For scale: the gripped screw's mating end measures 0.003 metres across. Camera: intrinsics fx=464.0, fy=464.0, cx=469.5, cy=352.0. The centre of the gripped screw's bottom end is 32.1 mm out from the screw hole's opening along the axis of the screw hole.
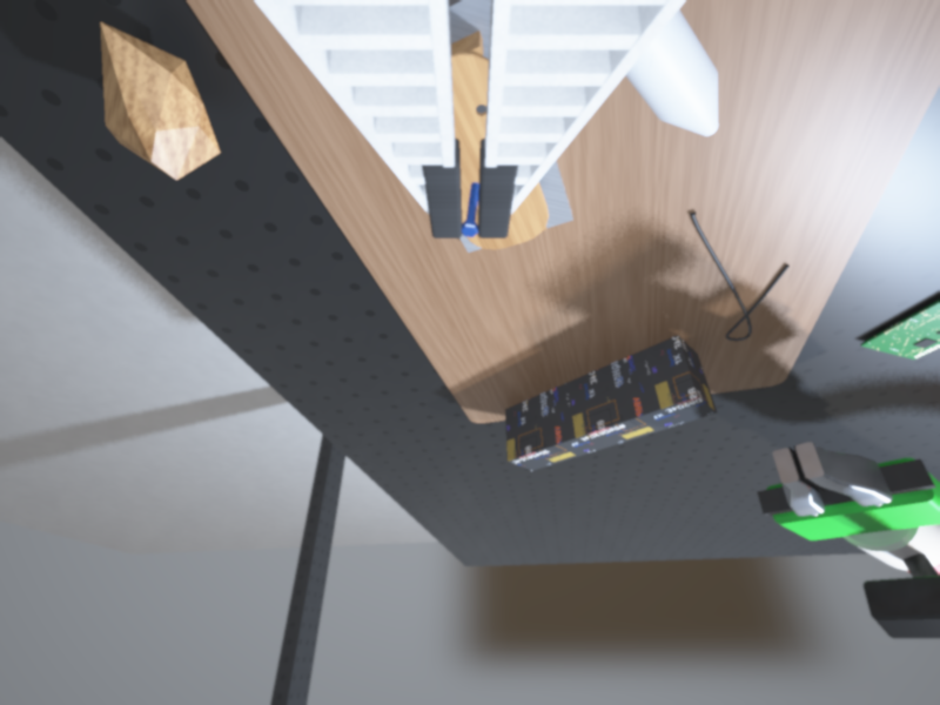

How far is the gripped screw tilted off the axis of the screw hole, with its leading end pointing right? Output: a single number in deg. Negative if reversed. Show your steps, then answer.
Leading end at [475, 185]
20 mm back along its center line: [469, 227]
If it were straight, that would be at [475, 227]
The difference has a component of 6.0 px left
At about 3.33 px/mm, that's 6.0 / 3.33 = 1.8 mm
Its tail end leans asin(1.8 / 20) = 5° that way, so its leading end points right
Answer: 5

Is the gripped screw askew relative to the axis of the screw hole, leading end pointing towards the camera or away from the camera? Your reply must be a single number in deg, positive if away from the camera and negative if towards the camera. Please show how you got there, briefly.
If it were straight, the gripped screw would be seen about 36° from end-on
It's seen about 37° from end-on
Its tail end leans 37 - 36 = 1° away from the camera, so its leading end points towards the camera
Answer: -1

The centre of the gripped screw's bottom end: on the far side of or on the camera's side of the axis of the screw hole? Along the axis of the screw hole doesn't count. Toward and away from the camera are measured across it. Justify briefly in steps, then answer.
Leading end at [475, 185], screw hole at [481, 110]
Gap along the axis ≈ 32.1 mm
Pushed straight in, it lands at [474, 129]
Its miss has a component of 19.4 px away from the camera
Scale that way ≈ 2.73 px/mm
Offset = 19.4 / 2.73 = 7.1 mm
Answer: far side
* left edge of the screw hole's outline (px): [475, 110]
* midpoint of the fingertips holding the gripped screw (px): [470, 227]
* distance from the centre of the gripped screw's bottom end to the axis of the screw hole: 7.5 mm
